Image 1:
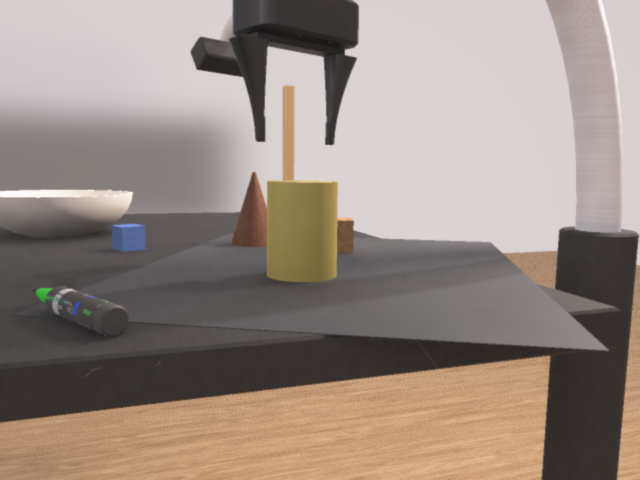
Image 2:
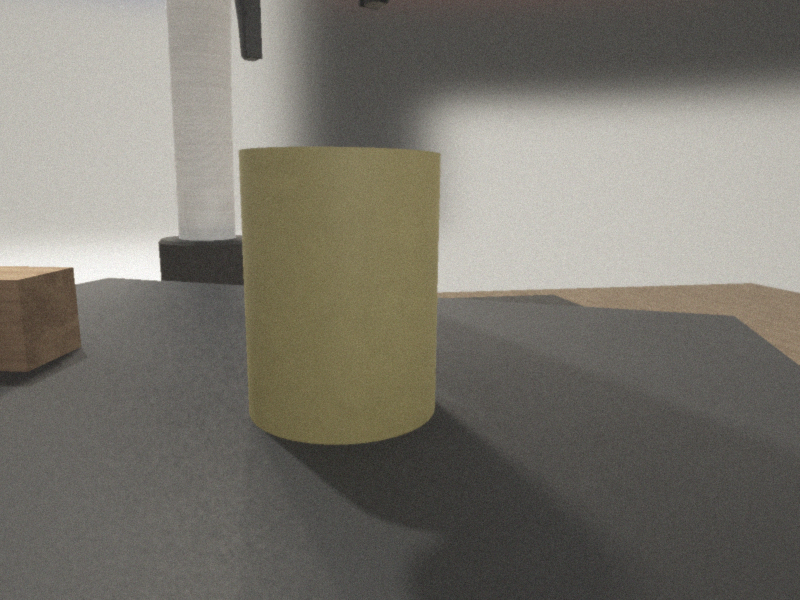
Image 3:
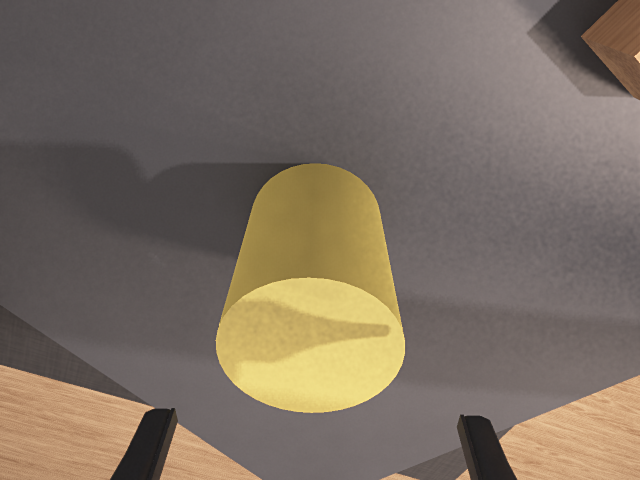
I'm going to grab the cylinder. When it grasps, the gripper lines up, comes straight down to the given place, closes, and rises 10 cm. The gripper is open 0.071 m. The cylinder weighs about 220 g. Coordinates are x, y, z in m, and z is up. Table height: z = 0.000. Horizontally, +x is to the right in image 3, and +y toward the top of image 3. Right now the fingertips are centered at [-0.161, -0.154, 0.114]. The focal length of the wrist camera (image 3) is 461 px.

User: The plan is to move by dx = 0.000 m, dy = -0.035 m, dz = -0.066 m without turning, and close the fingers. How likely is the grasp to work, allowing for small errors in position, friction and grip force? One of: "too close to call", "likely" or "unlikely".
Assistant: unlikely

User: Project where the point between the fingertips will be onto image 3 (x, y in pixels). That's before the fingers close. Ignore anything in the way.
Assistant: [319, 333]

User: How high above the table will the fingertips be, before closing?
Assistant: 0.049 m

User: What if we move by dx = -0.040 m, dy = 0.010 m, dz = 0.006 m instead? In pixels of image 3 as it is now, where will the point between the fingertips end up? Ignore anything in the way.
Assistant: [144, 411]

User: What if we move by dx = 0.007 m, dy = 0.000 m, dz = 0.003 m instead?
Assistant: [345, 426]

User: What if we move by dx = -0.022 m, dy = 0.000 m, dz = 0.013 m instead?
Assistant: [221, 466]

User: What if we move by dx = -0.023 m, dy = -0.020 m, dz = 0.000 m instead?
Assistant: [233, 462]
